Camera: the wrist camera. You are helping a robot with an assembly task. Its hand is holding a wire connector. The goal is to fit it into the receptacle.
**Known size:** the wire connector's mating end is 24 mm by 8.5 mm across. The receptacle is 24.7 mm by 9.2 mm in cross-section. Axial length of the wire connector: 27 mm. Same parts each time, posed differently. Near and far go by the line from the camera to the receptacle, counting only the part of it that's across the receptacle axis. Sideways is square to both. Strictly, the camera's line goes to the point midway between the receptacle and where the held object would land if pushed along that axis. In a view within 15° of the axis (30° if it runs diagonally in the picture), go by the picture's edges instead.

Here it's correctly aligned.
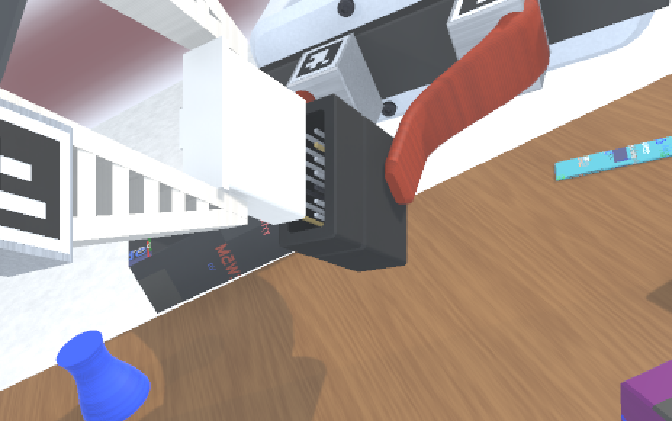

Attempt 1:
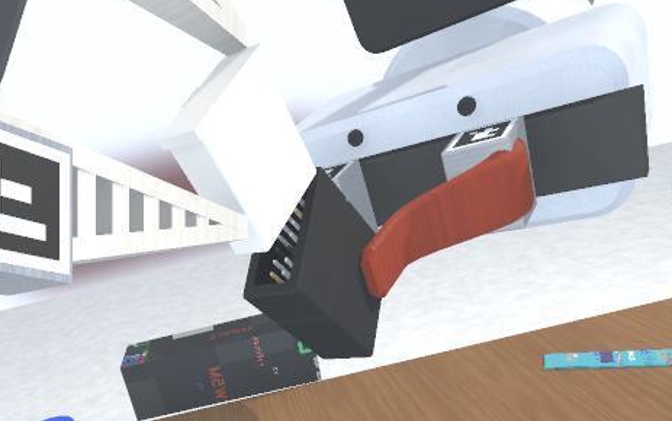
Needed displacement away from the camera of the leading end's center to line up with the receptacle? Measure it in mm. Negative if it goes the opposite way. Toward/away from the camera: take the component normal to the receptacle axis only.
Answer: +3
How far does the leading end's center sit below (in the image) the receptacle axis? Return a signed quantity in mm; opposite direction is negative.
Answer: -2
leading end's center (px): (277, 212)
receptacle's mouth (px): (281, 231)
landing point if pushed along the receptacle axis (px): (296, 231)
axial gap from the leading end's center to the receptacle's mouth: 7 mm

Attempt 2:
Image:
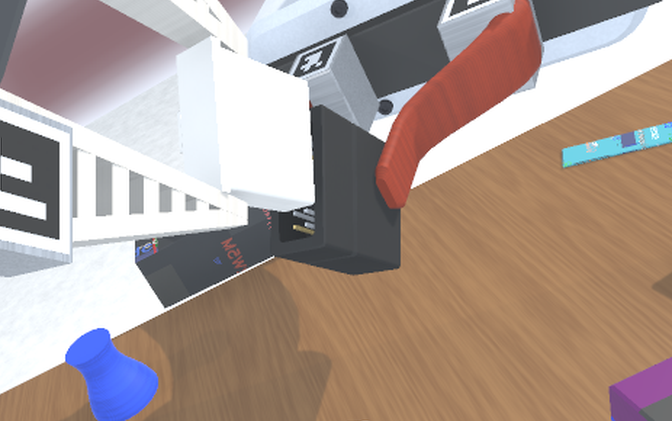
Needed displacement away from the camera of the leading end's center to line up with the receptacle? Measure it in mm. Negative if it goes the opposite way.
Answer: +2
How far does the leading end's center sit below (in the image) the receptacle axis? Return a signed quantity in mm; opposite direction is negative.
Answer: -6
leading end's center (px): (295, 148)
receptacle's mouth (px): (295, 182)
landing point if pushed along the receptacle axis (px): (313, 157)
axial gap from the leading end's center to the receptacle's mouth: 7 mm

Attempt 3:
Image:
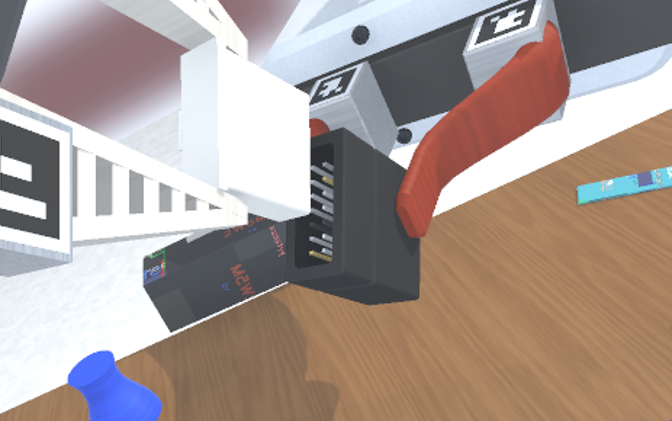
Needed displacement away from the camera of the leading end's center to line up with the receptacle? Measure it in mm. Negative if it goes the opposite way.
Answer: -7
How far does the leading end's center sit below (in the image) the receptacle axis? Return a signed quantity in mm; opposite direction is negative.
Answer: -6
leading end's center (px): (293, 159)
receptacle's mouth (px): (313, 206)
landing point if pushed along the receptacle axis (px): (305, 166)
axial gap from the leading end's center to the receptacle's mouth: 4 mm

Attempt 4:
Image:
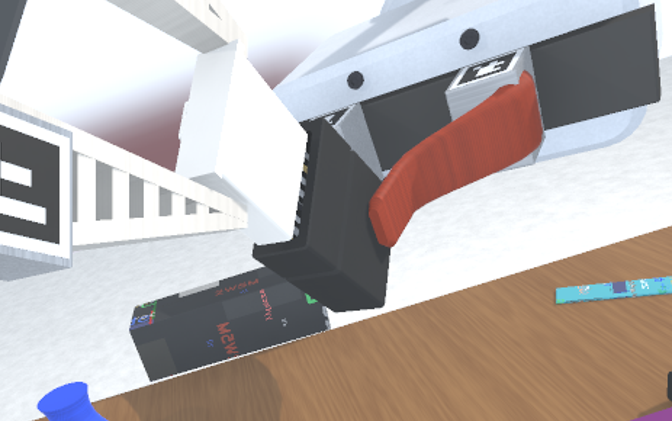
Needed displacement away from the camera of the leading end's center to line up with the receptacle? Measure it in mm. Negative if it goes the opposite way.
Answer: +3
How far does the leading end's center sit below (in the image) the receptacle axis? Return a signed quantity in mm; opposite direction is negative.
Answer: +1
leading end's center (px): (282, 190)
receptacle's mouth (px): (286, 187)
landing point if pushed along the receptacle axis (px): (291, 197)
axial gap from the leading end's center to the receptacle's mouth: 3 mm
